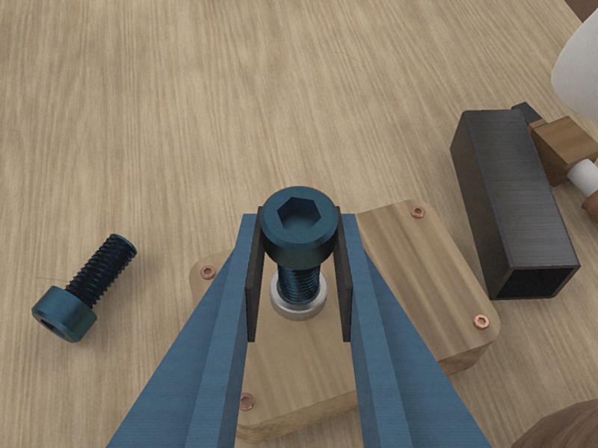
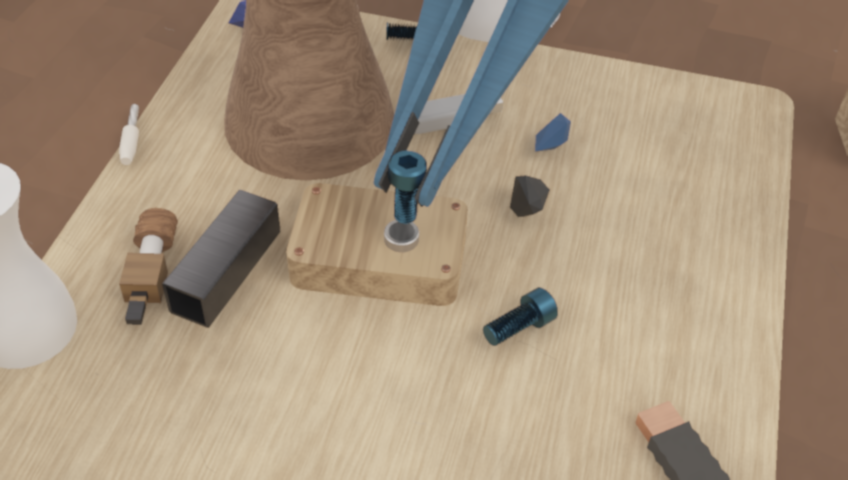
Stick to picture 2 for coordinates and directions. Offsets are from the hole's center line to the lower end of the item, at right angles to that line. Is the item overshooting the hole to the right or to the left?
right
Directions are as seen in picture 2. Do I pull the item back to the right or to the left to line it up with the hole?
left
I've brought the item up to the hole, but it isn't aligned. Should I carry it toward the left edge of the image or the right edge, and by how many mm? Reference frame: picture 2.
The left edge, 1.5 mm
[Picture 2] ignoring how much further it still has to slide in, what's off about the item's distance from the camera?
it's too far
